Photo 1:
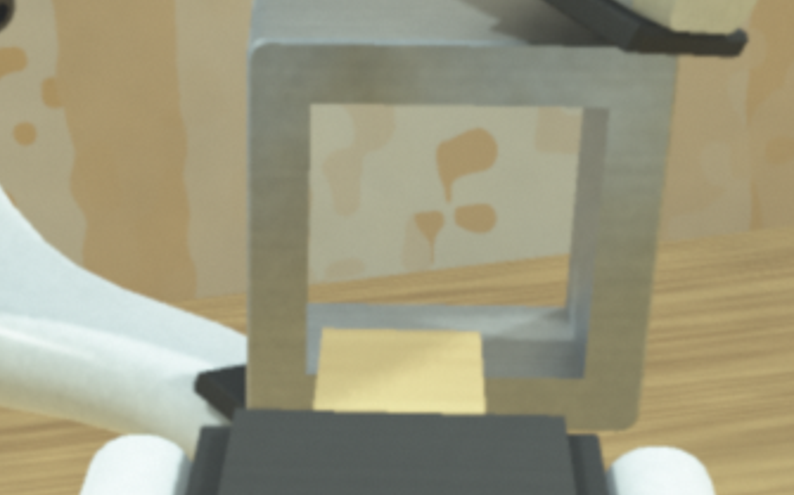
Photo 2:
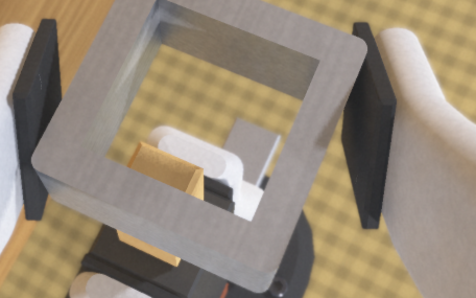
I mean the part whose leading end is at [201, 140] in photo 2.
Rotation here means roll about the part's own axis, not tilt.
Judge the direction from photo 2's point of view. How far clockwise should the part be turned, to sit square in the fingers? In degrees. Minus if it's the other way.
-23.0

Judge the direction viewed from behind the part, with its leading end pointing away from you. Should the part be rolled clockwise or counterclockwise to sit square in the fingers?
Counterclockwise

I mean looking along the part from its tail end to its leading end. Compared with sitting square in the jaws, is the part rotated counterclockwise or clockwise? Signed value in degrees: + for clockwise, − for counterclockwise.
23.0

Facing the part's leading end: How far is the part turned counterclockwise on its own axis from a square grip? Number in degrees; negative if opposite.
23.0
